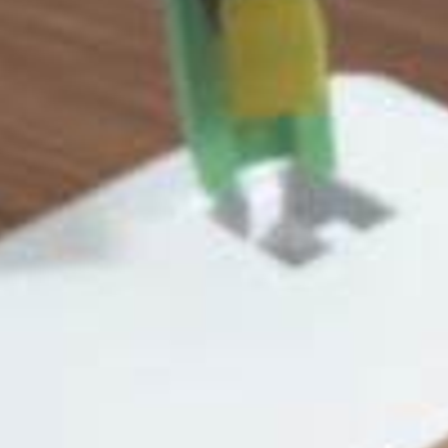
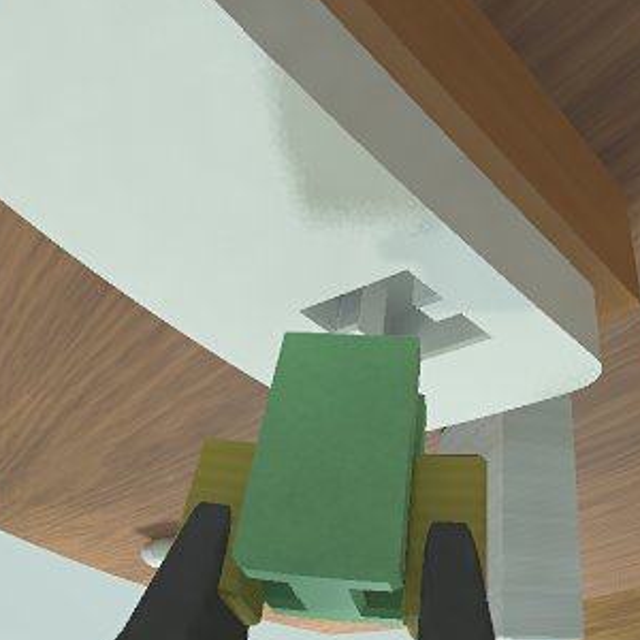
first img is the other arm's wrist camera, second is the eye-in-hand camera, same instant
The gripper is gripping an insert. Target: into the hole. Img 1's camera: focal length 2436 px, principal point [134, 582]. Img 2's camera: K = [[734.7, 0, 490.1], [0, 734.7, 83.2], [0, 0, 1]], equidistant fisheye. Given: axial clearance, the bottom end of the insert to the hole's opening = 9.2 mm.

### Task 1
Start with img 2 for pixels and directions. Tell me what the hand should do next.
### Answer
Tilt the insert's back end 8 degrees to the far side, pivoting on its leading end. Twist it 34 degrees counterclockwise, as seen from its back end. Move the insert 0.36 cm right and 0.44 cm to the far side. Then guide it straight in.
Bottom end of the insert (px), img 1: [258, 152]
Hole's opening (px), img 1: [294, 207]
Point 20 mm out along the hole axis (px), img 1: [303, 45]
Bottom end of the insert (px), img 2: [359, 369]
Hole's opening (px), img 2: [396, 325]
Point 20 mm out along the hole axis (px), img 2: [381, 475]
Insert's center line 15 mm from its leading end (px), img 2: [342, 485]
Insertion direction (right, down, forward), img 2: [0.01, -0.63, 0.78]
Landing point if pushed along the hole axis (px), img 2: [368, 303]
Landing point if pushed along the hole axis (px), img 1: [254, 225]
